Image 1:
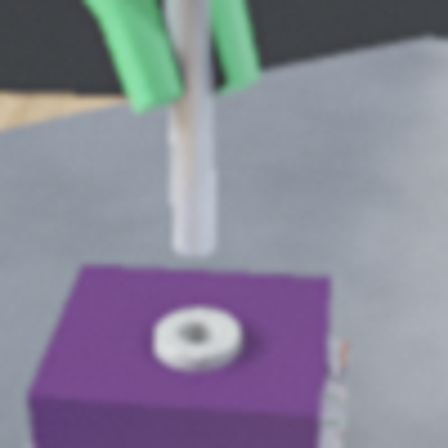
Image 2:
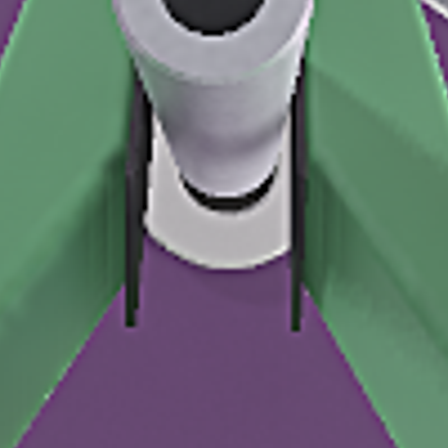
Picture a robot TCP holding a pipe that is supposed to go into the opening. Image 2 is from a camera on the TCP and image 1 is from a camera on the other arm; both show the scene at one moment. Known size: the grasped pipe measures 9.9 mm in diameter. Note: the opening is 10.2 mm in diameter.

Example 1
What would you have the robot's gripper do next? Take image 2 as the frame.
It's lined up and straight, so guide it straight in.
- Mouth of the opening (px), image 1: (197,332)
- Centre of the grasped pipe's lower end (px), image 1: (195,245)
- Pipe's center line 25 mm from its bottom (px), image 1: (192,154)
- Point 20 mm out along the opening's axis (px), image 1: (195,265)
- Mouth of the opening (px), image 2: (227,163)
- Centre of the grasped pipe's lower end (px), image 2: (225,143)
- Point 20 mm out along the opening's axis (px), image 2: (225,148)
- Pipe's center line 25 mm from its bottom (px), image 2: (223,118)
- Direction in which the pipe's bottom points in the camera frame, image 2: [0.01, 0.10, 0.99]
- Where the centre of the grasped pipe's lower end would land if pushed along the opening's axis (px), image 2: (226,163)
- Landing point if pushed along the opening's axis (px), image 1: (197,332)
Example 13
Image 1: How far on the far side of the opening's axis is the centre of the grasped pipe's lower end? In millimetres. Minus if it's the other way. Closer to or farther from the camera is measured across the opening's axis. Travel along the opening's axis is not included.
0.0
